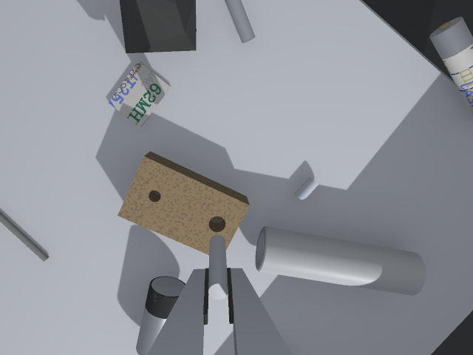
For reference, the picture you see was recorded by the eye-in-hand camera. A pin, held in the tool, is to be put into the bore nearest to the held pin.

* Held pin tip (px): (217, 241)
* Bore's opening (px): (217, 224)
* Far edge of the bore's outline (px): (217, 232)
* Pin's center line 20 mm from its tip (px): (217, 263)
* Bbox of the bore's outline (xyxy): [208, 216, 225, 232]
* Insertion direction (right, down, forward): [-0.05, -0.24, 0.97]
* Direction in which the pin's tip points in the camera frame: [-0.05, -0.38, 0.92]
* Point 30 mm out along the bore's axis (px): (217, 243)
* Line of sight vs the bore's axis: 20 degrees
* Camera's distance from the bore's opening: 21.6 cm
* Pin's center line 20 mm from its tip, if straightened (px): (217, 257)
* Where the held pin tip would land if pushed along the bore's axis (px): (217, 223)

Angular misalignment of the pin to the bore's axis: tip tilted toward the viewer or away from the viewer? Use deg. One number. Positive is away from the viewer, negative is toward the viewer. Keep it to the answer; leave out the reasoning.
-9

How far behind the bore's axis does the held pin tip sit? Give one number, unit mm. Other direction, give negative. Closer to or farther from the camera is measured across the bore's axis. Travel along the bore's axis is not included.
-0.5
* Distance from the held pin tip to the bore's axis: 0.5 mm
